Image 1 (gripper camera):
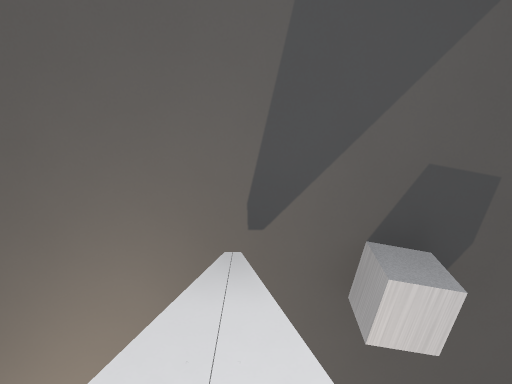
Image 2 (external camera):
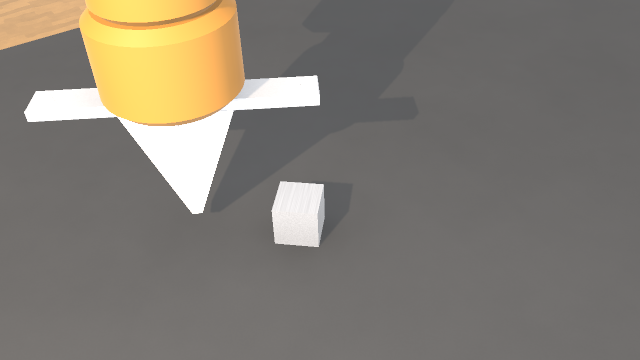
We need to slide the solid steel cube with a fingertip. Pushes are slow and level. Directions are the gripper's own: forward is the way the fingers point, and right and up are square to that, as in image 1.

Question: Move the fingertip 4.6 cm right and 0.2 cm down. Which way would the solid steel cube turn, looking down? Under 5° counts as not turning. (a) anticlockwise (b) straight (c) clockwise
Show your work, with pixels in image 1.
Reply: The push goes from [233, 263] to [380, 267].
In image 1, it goes mostly right.
The center of mass is at [400, 295]. Projected to the push's height, it's at [398, 291].
The push's line passes above the center of mass.
Pushing right, above the center of mass, turns it clockwise.
Answer: c

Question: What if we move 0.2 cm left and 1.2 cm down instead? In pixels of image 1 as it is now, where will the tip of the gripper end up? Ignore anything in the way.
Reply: [227, 296]

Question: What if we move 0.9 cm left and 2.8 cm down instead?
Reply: [210, 335]

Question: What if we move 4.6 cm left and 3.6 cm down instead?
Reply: [108, 353]
